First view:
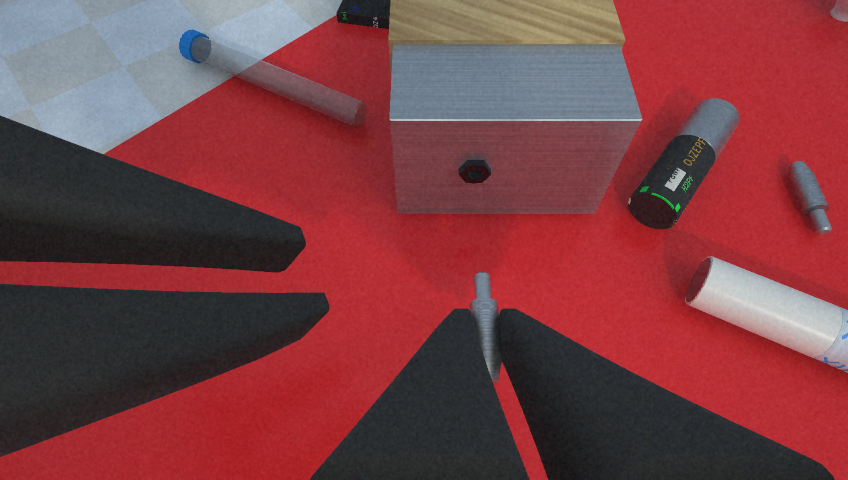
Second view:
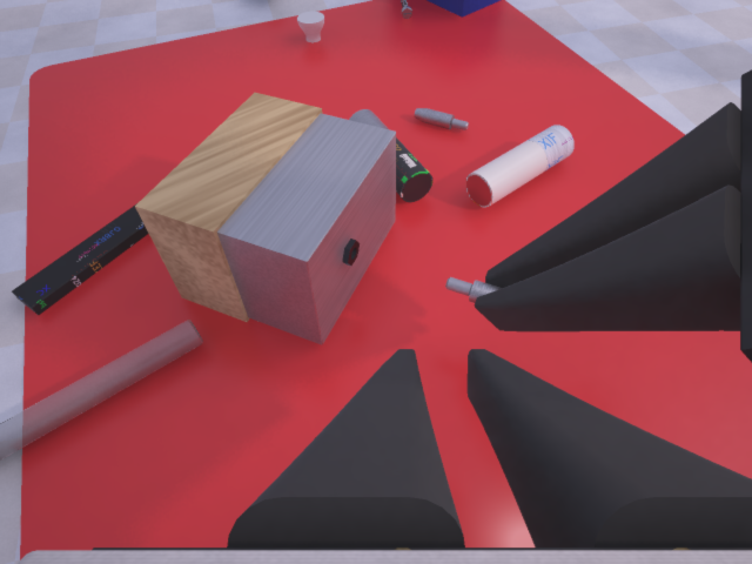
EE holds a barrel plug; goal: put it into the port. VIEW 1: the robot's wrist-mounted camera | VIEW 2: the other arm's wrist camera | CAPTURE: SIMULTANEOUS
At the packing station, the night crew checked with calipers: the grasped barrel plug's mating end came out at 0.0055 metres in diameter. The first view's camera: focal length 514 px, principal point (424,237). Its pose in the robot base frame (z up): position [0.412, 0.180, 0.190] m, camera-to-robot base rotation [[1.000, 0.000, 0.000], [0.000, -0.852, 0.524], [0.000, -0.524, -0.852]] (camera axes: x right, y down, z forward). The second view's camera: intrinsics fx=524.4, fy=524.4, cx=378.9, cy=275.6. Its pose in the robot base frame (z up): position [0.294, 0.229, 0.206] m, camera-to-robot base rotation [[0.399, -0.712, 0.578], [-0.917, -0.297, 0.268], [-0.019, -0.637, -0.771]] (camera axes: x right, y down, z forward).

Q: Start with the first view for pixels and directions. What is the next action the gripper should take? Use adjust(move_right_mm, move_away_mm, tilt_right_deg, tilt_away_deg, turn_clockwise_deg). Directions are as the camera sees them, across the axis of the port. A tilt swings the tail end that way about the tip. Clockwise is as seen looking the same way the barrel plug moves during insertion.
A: adjust(0.0, 0.1, 0, 0, 0)
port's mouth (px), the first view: (475,174)
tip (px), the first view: (481,274)
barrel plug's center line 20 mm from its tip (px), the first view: (485,329)
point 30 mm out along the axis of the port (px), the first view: (479,240)
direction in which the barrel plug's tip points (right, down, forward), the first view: [0.00, -0.85, 0.52]
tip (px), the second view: (447,282)
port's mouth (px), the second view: (353,253)
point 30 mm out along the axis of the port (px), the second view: (417,273)
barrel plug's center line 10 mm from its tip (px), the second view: (469,289)
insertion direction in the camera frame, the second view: [-0.92, -0.30, 0.27]
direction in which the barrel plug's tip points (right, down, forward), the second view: [-0.92, -0.30, 0.27]
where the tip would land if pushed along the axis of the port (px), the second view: (353,253)
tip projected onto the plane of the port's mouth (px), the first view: (475,174)
